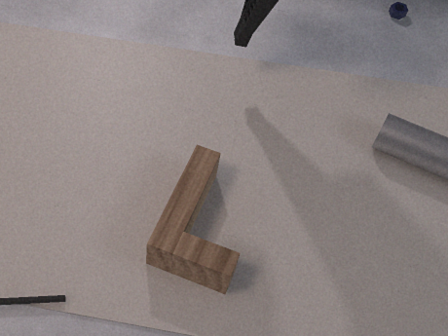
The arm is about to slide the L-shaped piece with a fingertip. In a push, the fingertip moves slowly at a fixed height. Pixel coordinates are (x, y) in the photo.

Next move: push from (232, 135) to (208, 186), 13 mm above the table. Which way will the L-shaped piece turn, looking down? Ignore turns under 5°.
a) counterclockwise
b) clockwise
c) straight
c
